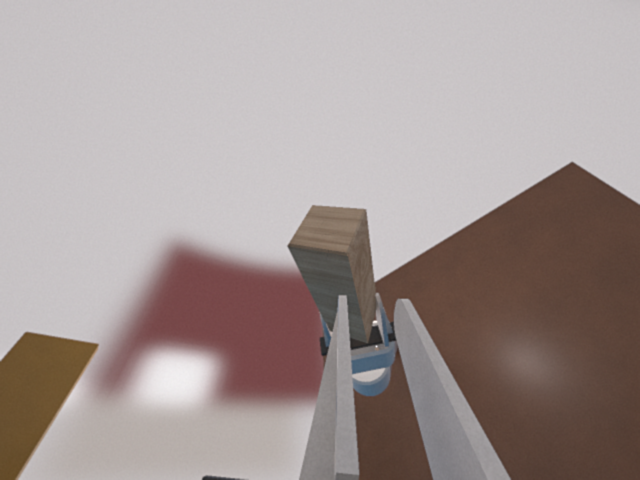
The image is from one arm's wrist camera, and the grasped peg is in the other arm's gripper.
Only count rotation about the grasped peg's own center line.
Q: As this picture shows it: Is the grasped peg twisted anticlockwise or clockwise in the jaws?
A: Clockwise
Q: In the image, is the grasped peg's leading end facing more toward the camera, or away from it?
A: Toward
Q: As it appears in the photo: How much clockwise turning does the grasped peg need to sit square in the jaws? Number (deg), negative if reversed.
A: -29
